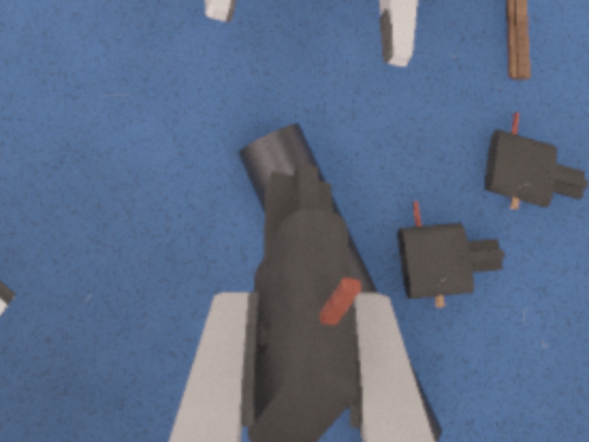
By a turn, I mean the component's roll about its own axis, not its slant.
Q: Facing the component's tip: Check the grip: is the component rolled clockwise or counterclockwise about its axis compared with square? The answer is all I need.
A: Counterclockwise
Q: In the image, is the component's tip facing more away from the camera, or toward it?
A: Away
